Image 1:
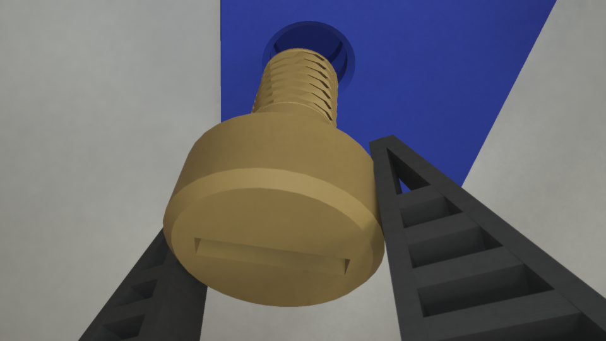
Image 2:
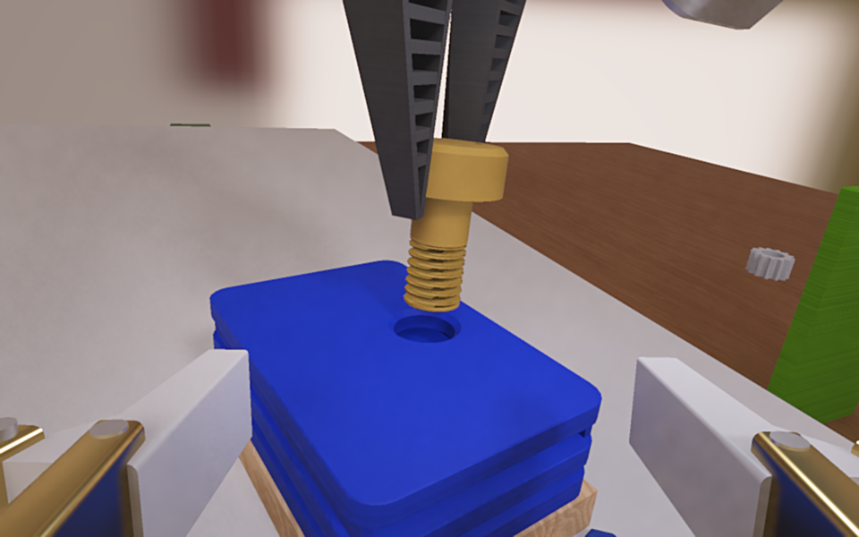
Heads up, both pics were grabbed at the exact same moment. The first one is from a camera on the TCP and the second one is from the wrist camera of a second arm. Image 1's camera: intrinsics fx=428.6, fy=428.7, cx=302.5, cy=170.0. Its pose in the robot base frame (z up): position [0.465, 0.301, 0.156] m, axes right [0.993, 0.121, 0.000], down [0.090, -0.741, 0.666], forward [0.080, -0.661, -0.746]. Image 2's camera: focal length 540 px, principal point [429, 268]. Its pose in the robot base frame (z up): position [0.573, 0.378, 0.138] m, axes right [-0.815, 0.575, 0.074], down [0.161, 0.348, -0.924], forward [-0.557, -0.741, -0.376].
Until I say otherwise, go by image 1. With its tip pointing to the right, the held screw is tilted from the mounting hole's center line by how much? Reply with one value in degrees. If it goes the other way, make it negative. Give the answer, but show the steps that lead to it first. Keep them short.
Tip at [300, 80]
50 mm back along its center line: [274, 236]
If it were straight, that would be at [298, 228]
The difference has a component of 24.2 px to the left
At about 5.74 px/mm, that's 24.2 / 5.74 = 4.2 mm
Its rear end leans asin(4.2 / 50) = 5° that way, so its tip points to the right
So: 5

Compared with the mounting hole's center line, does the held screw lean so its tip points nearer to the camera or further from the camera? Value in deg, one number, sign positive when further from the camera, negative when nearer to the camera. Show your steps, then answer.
If it were straight, the held screw would be seen about 30° from end-on
It's seen about 33° from end-on
Its rear end leans 33 - 30 = 3° further from the camera, so its tip points nearer to the camera
So: -3

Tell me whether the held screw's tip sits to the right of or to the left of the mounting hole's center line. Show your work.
Tip at [300, 80], mounting hole at [308, 66]
Gap along the axis ≈ 7.9 mm
Pushed straight in, it lands at [300, 66]
Its miss has a component of 8.3 px to the left
Scale that way ≈ 3.66 px/mm
Offset = 8.3 / 3.66 = 2.3 mm
So: left
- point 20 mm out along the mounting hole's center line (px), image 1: [309, 107]
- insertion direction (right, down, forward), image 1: [0.00, -0.67, 0.75]
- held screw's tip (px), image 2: [431, 302]
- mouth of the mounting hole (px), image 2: [424, 324]
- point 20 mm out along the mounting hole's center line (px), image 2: [429, 271]
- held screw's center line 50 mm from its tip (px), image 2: [448, 155]
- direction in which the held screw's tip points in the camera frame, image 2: [-0.11, 0.95, 0.29]
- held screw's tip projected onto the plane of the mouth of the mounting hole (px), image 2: [429, 322]

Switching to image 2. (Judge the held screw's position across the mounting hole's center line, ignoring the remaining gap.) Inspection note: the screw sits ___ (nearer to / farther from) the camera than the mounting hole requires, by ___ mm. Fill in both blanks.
Farther from, 1.5 mm

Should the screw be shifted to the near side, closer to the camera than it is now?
Yes

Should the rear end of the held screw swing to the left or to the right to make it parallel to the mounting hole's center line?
left
